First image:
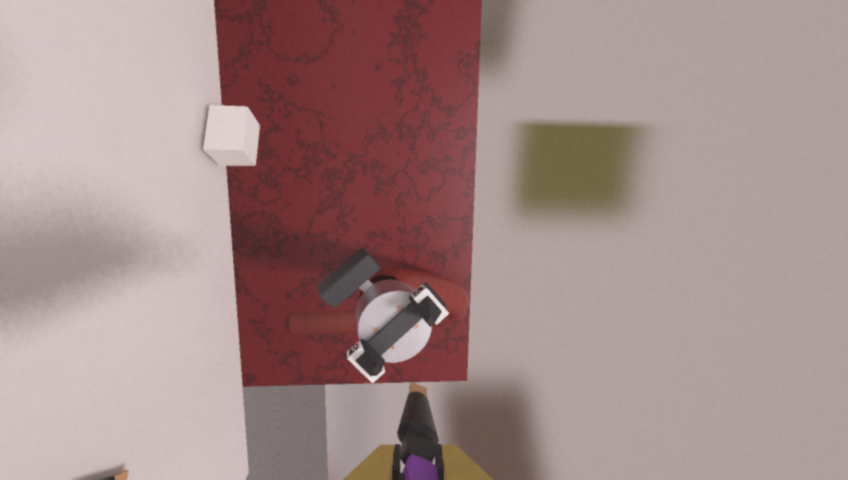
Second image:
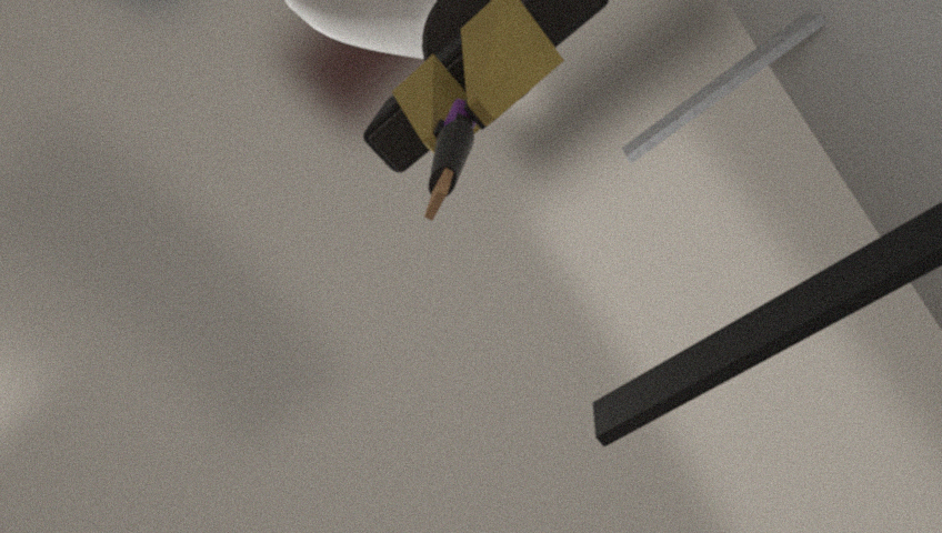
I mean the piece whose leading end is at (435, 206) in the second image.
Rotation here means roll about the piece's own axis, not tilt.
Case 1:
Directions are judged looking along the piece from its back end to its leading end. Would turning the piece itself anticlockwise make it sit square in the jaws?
yes
